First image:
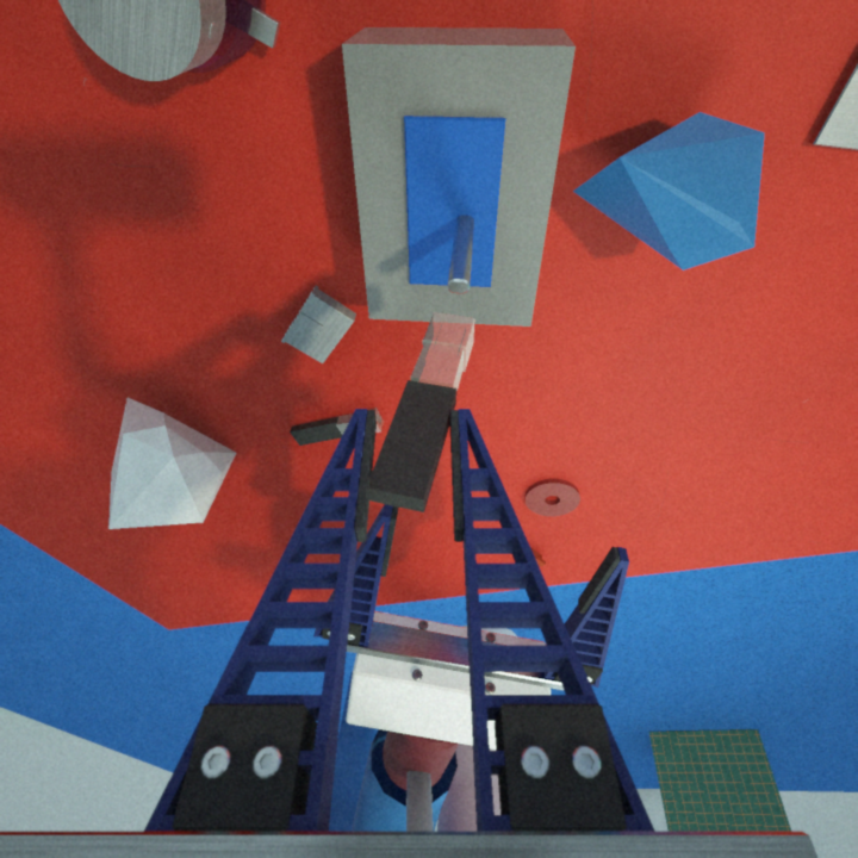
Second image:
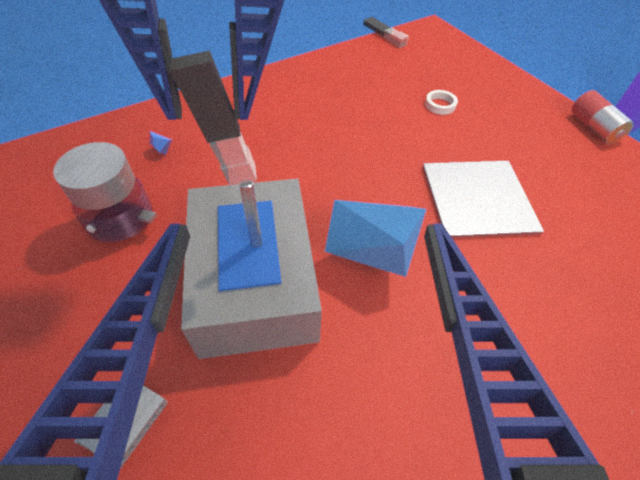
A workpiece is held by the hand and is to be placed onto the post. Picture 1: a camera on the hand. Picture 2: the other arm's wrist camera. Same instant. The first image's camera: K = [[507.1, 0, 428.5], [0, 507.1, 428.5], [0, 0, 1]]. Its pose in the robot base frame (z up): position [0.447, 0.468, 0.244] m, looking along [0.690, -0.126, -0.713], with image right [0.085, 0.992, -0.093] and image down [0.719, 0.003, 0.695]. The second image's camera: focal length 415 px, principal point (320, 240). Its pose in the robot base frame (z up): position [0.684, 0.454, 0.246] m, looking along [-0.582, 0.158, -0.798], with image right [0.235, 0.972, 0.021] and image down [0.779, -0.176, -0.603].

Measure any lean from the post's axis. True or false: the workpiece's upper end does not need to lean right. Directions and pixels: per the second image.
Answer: false
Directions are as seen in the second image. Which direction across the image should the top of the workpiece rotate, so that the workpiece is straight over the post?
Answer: Right
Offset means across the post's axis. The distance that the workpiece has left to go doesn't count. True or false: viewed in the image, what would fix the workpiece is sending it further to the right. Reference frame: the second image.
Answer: True
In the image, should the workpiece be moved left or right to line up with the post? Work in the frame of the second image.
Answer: Right
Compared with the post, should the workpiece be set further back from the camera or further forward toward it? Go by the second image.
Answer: Further back
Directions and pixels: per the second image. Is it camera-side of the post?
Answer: Yes.
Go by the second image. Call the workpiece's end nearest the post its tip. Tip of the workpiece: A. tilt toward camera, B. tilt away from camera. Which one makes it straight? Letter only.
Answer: A
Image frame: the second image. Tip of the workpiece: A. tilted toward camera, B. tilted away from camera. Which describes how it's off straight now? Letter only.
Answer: B
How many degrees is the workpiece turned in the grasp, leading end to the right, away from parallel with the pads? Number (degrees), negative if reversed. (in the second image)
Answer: 14.3
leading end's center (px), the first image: (453, 327)
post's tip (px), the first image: (458, 287)
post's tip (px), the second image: (246, 182)
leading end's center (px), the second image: (242, 175)
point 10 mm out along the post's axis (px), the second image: (243, 168)
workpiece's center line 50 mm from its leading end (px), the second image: (205, 93)
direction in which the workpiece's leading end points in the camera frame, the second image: [0.11, 0.47, 0.88]
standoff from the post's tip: 12.6 mm
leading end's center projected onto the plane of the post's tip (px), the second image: (245, 193)
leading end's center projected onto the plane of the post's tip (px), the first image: (455, 307)
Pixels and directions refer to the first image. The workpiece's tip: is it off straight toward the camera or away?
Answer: Toward, by 8.1°.
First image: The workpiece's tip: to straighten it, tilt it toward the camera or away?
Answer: Away, by 8.1°.
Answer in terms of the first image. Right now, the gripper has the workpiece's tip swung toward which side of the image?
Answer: Right
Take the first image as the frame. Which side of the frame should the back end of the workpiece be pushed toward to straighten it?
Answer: Right
